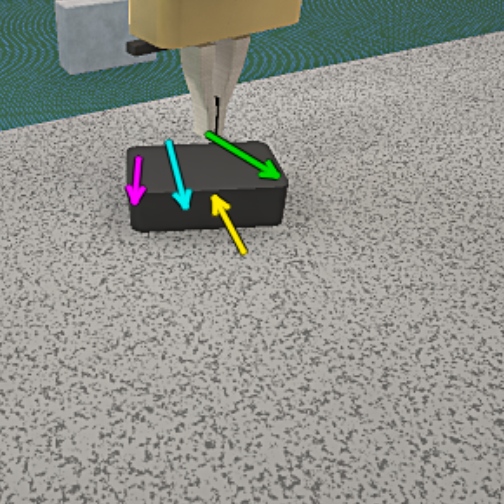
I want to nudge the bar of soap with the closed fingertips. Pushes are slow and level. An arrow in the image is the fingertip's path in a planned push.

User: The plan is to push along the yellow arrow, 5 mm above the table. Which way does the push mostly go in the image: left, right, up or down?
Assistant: up

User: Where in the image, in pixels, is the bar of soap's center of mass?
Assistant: (201, 184)

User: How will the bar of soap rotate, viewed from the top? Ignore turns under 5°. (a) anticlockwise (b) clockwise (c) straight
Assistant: a
